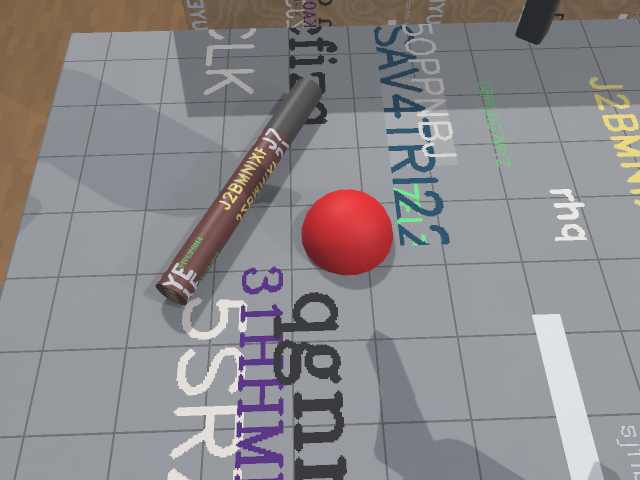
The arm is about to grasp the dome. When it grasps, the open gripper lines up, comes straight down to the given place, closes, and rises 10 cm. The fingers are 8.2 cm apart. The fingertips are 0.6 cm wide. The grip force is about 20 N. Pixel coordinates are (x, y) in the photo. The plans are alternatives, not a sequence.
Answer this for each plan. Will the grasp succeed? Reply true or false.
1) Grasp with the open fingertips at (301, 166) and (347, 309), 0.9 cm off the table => false
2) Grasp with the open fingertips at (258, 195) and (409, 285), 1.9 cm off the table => false
